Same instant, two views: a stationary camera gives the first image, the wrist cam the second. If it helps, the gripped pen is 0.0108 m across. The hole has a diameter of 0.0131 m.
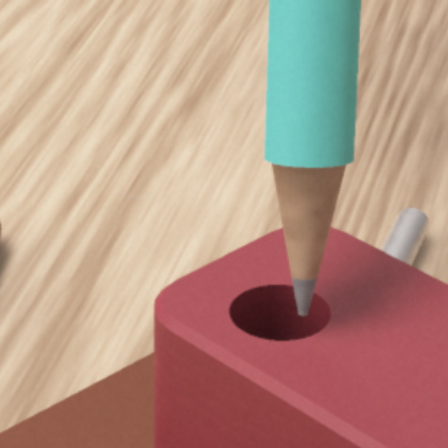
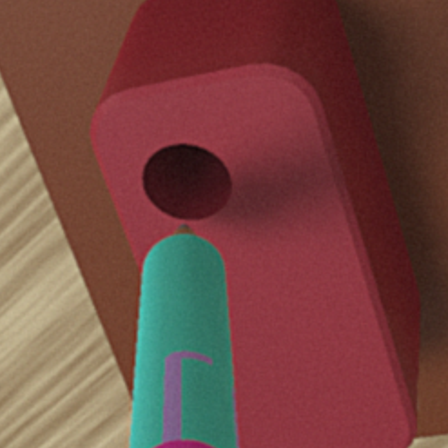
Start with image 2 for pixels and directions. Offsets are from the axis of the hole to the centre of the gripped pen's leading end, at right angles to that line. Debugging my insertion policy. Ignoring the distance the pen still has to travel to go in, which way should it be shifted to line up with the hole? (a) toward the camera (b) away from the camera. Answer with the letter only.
a
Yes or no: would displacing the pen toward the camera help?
Yes
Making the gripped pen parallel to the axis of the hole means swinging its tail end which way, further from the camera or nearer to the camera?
further
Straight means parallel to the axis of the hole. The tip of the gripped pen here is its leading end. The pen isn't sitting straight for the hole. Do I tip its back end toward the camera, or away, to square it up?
Away
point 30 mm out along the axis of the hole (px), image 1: (290, 100)
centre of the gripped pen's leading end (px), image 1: (303, 314)
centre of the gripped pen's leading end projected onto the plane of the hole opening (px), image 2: (187, 215)
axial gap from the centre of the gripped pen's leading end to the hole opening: 3.0 mm
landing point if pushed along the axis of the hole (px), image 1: (301, 334)
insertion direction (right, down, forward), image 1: [0.03, 0.80, 0.59]
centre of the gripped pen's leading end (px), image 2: (184, 227)
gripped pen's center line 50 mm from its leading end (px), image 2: (184, 365)
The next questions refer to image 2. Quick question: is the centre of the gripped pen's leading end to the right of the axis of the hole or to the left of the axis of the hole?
right
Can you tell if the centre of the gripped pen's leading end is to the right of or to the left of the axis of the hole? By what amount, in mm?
right, 1.3 mm
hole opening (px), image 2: (186, 182)
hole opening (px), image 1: (279, 312)
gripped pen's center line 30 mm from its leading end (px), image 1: (312, 72)
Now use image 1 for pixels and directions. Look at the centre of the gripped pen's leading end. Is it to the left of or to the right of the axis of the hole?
right
